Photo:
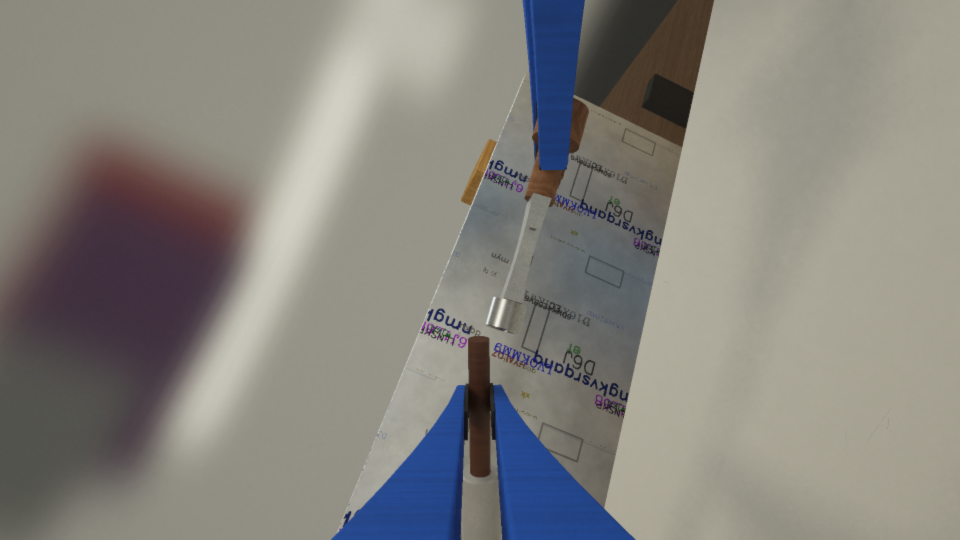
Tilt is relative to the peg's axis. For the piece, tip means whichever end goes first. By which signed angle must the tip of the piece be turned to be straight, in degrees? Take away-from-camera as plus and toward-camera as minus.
+20°
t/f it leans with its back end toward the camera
false
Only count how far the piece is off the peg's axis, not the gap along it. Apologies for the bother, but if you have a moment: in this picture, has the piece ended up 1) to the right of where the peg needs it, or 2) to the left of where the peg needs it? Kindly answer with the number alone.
1
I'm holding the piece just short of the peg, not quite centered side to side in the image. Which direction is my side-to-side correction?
Leftward.
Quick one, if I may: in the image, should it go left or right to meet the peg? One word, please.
left
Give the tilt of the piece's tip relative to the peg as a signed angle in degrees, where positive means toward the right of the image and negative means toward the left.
-17°
